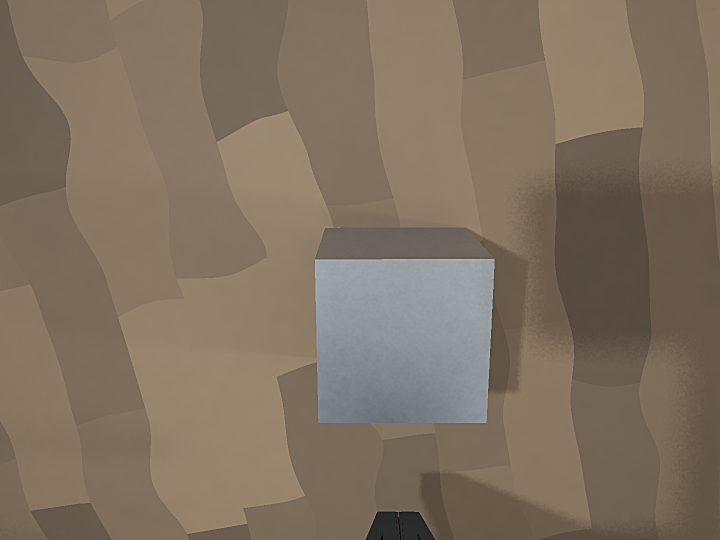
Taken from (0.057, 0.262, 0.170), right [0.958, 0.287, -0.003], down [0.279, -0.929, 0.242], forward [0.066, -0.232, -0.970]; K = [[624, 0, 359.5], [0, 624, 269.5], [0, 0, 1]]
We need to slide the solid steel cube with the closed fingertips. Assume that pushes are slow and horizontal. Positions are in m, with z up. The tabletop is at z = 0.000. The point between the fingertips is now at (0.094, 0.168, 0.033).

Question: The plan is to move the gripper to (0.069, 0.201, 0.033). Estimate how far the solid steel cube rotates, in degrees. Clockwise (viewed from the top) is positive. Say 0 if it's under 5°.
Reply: 17
